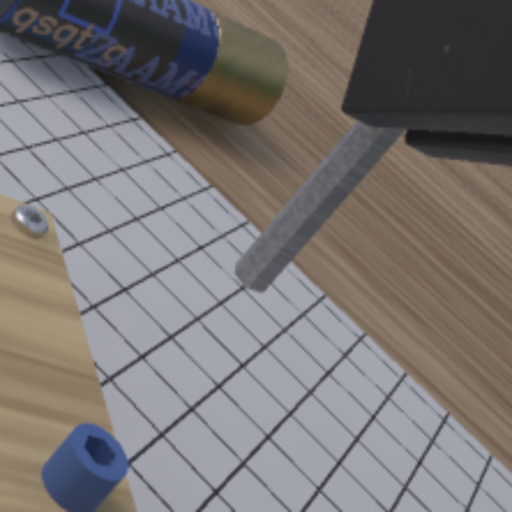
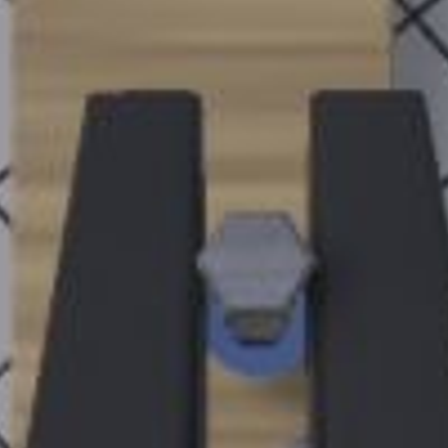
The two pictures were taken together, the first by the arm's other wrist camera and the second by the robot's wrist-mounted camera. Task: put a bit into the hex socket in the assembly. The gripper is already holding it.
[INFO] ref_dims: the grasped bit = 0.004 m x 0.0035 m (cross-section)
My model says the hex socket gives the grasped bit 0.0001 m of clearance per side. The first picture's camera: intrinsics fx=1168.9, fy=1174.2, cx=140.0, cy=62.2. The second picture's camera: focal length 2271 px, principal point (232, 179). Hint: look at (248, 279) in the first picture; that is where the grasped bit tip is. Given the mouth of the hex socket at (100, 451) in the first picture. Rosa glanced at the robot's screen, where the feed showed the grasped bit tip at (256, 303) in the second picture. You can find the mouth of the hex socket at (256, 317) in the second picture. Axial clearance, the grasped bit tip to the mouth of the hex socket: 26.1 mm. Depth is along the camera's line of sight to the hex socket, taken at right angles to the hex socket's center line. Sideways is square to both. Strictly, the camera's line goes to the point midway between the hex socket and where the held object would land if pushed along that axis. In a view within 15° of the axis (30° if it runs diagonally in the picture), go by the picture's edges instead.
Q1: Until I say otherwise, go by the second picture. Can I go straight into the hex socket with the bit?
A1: Yes. It's lined up and straight, so slide it straight in.
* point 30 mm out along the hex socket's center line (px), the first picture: (271, 252)
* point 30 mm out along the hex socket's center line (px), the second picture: (256, 300)
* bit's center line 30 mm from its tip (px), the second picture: (256, 275)
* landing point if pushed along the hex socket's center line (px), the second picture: (256, 318)
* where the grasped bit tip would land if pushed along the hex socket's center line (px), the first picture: (100, 451)
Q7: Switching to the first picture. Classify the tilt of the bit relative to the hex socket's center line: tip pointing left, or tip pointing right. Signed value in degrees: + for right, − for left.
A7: 0
